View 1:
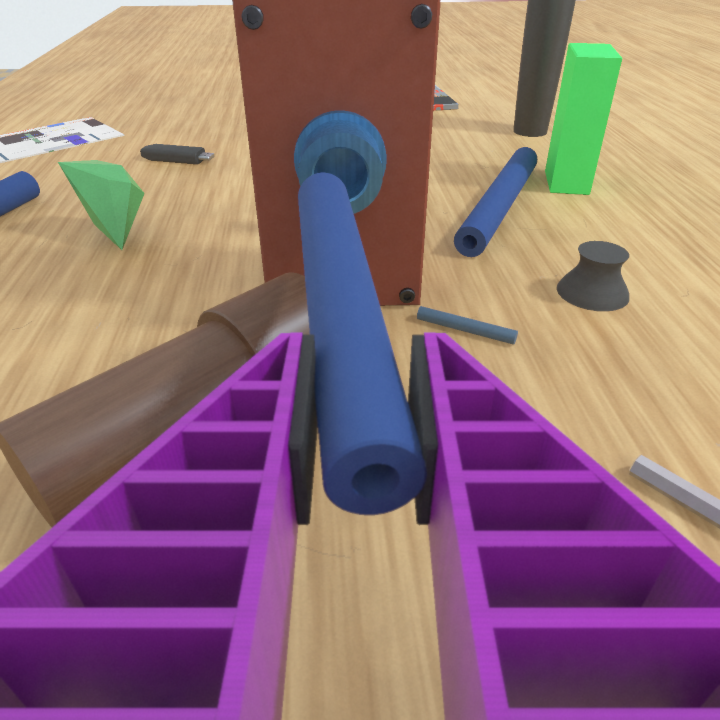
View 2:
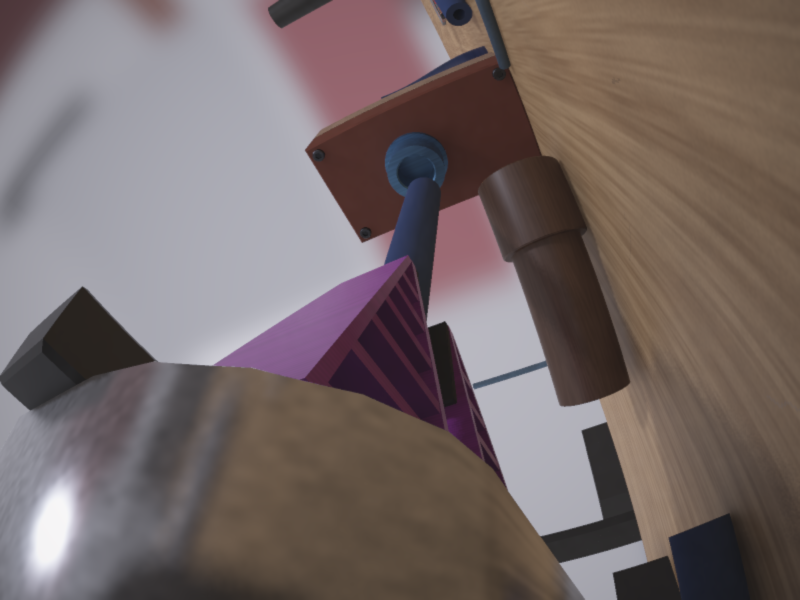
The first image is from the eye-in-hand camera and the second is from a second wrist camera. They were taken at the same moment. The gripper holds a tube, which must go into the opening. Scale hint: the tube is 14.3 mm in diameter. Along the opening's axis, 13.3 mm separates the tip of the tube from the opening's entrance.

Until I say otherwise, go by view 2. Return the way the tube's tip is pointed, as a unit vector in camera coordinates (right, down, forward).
[0.12, -0.57, 0.82]

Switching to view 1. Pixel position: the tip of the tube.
(322, 197)

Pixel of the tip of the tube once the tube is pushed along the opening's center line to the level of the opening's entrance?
(323, 180)

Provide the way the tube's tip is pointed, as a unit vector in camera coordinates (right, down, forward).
[-0.12, -0.56, 0.82]

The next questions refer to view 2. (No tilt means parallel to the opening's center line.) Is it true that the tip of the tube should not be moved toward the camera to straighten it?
No

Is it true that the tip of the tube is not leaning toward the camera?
Yes

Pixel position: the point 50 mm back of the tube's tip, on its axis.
(412, 247)

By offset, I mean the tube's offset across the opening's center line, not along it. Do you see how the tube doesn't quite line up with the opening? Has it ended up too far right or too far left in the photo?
It's ended up too far right.

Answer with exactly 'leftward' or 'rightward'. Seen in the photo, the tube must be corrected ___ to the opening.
leftward

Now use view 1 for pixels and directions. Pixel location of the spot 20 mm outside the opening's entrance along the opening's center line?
(341, 202)

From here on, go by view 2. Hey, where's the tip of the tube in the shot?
(424, 193)

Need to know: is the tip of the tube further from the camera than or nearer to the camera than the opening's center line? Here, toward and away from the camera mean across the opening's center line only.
further

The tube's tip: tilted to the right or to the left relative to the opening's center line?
right

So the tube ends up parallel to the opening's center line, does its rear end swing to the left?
no

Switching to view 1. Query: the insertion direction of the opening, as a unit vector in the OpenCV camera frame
[-0.04, -0.61, 0.79]

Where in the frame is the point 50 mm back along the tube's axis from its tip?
(337, 273)

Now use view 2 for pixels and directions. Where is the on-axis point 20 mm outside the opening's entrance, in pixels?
(415, 190)

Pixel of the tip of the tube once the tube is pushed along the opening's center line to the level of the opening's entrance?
(423, 181)

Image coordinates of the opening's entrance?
(416, 173)

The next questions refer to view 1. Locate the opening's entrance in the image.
(340, 175)
